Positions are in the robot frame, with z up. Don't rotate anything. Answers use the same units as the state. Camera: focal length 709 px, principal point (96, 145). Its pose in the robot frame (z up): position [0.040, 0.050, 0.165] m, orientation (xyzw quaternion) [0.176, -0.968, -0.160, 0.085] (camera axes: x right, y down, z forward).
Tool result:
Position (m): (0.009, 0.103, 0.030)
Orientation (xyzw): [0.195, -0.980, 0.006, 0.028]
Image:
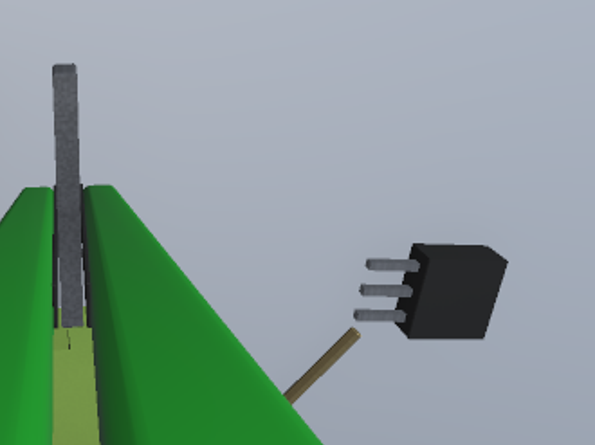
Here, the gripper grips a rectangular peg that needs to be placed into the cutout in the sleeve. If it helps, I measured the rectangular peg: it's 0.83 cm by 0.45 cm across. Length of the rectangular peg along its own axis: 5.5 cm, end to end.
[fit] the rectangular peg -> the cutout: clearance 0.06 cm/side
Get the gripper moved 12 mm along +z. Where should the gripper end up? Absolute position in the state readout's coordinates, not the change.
(0.009, 0.103, 0.042)
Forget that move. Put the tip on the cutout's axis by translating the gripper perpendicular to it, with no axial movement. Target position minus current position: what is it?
(0.004, 0.002, 0.001)
